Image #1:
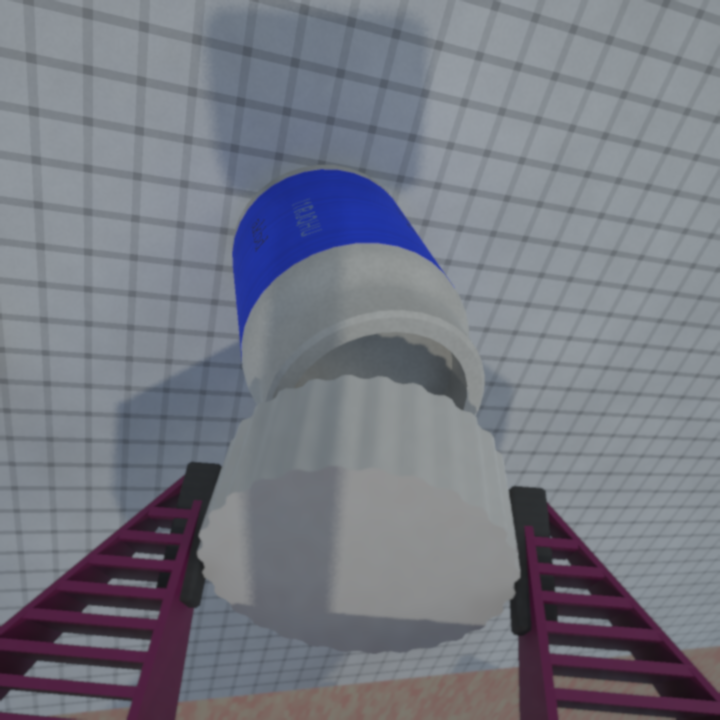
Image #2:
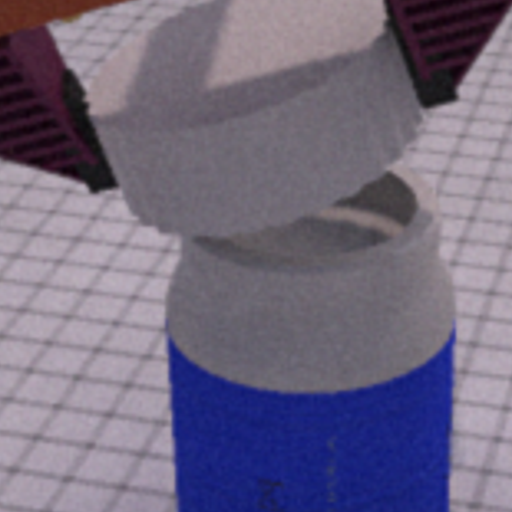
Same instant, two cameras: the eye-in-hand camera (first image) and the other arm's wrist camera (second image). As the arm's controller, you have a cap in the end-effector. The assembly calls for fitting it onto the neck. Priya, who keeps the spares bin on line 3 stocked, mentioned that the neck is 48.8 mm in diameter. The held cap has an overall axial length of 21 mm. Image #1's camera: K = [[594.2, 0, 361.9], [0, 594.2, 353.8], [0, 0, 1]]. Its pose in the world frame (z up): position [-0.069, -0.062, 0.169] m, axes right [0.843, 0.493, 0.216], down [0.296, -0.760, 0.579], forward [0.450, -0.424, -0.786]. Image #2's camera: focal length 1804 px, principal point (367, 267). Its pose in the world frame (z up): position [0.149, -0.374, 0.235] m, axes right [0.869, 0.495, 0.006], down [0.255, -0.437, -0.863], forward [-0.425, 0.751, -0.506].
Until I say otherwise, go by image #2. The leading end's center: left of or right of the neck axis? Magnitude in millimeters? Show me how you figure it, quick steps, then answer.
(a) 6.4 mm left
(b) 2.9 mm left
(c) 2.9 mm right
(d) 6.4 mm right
Leading end at (273, 152), neck at (309, 203)
Gap along the axis ≈ 13.8 mm
Pushed straight on, it lands at (275, 219)
Its miss has a component of 34.8 px left
Scale that way ≈ 5.44 px/mm
Offset = 34.8 / 5.44 = 6.4 mm
=> a

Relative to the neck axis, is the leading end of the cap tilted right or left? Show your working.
Leading end at (273, 152)
20 mm back along its center line: (238, 54)
If it were straight, that would be at (271, 49)
The difference has a component of 33.3 px left
At about 5.79 px/mm, that's 33.3 / 5.79 = 5.8 mm
Its tail end leans asin(5.8 / 20) = 17° that way, so its leading end points right
=> right

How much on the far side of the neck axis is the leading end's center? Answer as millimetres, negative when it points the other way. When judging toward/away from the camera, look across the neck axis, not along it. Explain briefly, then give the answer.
Image #2: leading end at (273, 152), neck at (309, 203)
Image #1: leading end at (364, 481), neck at (378, 409)
Let g be the gap along the axis, d the offset away from image #2's camera, and s the offset to the right in image #2
s ≈ -6.4 mm
In image #2 it looks 9.3 mm out along the axis: 0.88 g + 0.47 d + 0.01 s = 9.3
In image #1 it looks 12.5 mm out along the axis: 0.69 g - 0.7 d + 0.17 s = 12.5
Solving: g = 13.8 mm, d = -5.8 mm
=> -5.8
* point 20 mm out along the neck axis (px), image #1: (404, 478)
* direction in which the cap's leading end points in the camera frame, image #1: [0.07, -0.61, 0.79]
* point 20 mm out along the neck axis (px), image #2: (308, 105)
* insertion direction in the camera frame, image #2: [-0.01, 0.86, 0.51]
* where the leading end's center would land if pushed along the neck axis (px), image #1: (351, 434)
